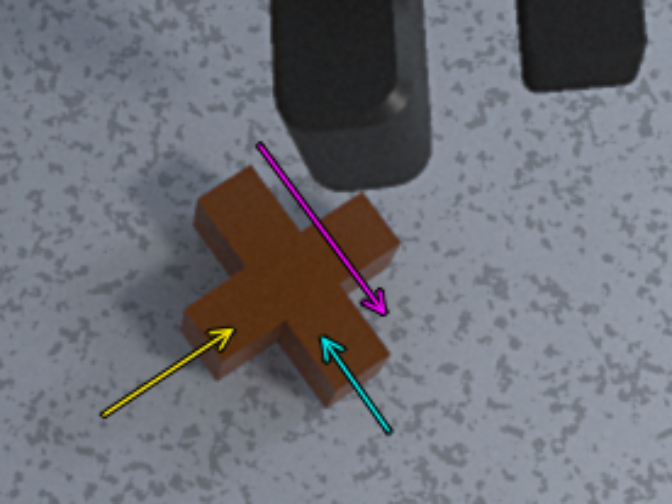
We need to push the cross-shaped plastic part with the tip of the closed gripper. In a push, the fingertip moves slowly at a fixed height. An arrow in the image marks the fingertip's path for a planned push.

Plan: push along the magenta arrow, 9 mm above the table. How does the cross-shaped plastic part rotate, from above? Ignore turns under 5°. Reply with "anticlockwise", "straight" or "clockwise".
clockwise
